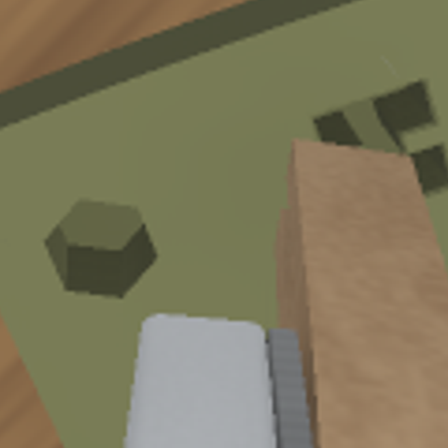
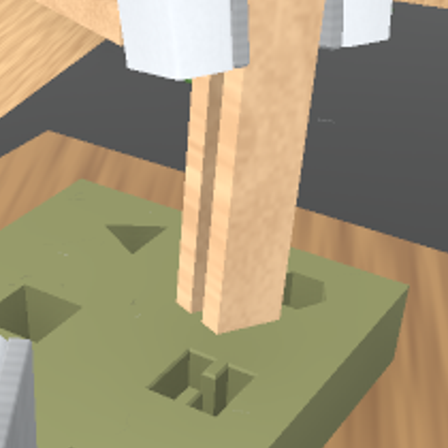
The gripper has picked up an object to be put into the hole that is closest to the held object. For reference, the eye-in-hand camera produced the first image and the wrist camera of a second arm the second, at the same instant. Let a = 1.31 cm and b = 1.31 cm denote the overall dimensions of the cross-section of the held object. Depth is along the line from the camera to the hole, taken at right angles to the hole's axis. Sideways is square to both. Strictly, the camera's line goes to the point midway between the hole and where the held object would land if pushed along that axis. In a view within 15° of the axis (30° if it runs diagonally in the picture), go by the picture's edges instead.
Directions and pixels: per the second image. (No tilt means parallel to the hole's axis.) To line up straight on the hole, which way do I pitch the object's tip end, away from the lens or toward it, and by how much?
Away from the lens, 7°
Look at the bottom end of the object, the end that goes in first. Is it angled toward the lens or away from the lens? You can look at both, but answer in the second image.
toward
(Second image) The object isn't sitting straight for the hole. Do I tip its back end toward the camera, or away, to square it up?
Toward
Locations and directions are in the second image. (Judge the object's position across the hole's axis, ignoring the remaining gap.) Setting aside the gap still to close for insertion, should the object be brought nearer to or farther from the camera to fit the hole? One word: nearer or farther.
nearer
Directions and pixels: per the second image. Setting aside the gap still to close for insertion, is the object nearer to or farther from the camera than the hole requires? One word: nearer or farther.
farther
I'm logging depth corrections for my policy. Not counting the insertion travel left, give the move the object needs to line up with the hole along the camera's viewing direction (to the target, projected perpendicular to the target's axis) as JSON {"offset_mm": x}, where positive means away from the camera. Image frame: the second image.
{"offset_mm": -6}
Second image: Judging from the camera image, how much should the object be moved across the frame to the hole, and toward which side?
4 mm toward the left
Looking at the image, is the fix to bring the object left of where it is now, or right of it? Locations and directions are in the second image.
The fix is to bring it left.
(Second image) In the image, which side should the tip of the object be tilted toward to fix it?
Right
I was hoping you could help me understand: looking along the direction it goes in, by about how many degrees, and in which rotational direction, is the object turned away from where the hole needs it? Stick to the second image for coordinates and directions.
27° clockwise
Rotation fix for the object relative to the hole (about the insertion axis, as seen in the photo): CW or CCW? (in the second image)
CCW
